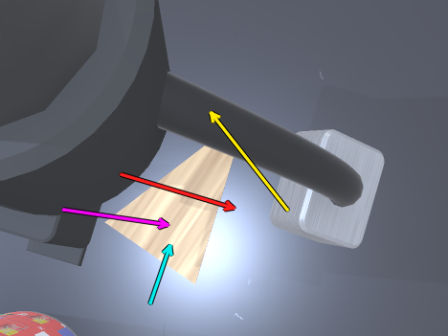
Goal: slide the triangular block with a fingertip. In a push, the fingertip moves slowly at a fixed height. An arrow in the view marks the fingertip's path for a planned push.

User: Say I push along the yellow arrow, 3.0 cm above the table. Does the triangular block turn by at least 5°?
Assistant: Yes.
